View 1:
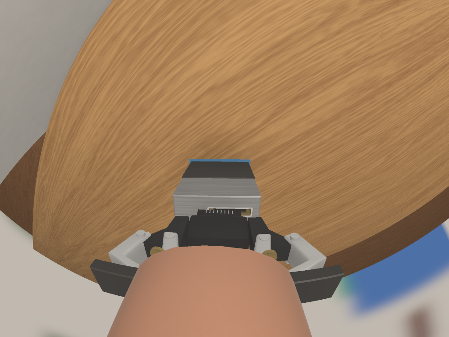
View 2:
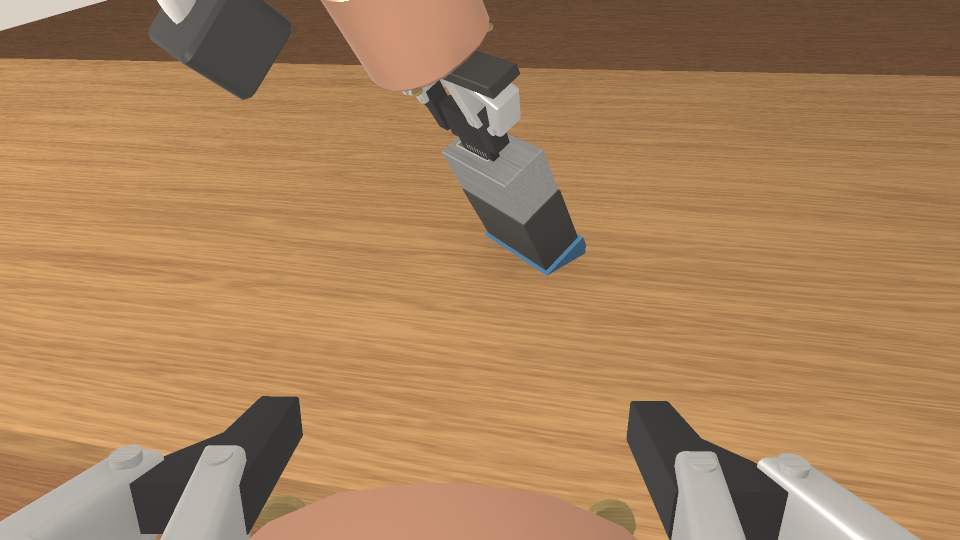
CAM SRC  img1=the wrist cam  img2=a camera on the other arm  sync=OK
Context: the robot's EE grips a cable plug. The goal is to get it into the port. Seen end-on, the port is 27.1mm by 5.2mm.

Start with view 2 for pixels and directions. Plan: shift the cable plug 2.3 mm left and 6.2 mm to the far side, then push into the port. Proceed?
Not yet. Tilt the cable plug's rear end 3° left, pivoting on its leading end. Then make that move, and slide it straight in.
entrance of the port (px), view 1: x=229, y=212
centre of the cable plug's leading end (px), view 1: x=219, y=213
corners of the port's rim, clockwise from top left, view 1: x=208, y=208, x=251, y=208, x=250, y=215, x=208, y=215
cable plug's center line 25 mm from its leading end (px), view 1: x=217, y=239
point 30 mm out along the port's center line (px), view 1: x=230, y=241
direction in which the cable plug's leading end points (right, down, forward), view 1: [0.02, -0.35, 0.94]
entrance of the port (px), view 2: x=475, y=149
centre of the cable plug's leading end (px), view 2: x=480, y=150
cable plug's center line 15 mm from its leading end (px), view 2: x=471, y=129
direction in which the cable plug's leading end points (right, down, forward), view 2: [0.31, 0.57, 0.76]
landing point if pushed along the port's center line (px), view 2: x=482, y=153
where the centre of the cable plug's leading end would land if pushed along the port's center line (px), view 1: x=219, y=211
